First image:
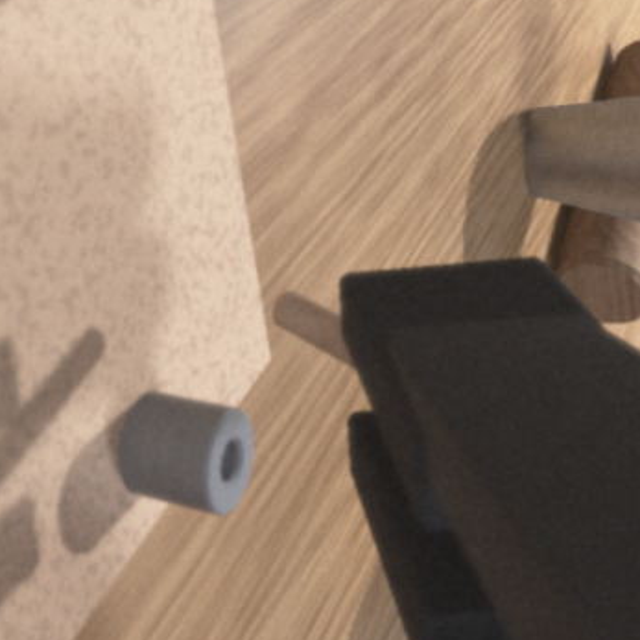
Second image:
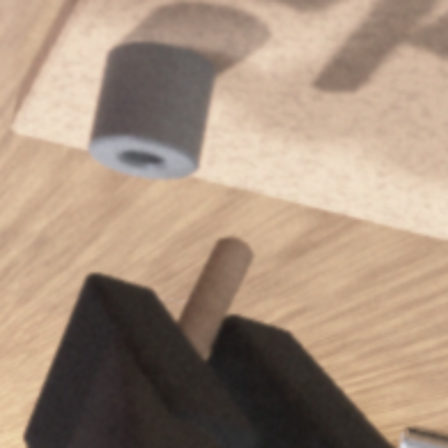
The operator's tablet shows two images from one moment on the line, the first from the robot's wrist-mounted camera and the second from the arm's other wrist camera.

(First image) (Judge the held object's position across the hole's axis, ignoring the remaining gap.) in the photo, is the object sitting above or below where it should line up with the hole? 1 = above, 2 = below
1

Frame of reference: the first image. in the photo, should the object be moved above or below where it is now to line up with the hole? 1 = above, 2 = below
2

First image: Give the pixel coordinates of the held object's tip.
(279, 304)

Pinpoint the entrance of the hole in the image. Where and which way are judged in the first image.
(232, 461)

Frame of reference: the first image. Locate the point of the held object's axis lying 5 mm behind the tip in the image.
(315, 324)

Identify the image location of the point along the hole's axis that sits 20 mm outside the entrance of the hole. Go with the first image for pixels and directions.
(396, 498)

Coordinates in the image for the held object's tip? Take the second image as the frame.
(237, 245)

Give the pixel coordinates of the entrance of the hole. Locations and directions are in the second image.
(142, 160)

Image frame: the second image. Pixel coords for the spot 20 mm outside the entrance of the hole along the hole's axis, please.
(109, 328)

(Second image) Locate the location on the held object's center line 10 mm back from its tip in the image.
(204, 311)

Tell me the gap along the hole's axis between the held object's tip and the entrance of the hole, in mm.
3.4

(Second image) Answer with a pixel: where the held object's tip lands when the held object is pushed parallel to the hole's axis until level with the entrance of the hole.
(241, 218)

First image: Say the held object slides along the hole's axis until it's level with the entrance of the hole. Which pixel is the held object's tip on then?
(254, 301)

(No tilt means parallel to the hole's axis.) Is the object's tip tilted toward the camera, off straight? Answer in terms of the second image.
No.

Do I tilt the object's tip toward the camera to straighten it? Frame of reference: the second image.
Yes.
